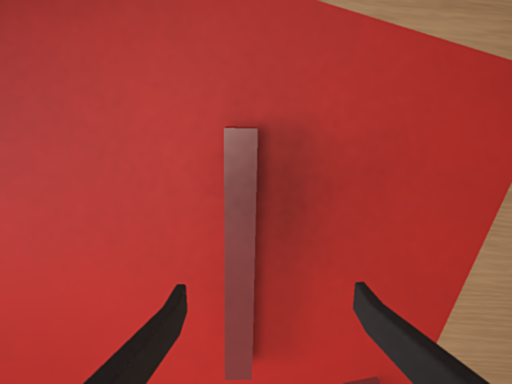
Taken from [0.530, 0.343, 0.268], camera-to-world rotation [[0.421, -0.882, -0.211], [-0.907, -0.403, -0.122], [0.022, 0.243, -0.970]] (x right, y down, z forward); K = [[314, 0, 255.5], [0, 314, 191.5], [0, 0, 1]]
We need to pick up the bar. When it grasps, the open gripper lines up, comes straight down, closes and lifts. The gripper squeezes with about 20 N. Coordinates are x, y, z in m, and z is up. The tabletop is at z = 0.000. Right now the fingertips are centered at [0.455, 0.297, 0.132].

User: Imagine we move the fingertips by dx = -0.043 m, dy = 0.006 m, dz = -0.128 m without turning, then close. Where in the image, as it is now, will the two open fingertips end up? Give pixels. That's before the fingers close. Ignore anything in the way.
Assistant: [190, 254] and [279, 253]

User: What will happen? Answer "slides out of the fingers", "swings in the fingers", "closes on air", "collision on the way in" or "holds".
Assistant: holds
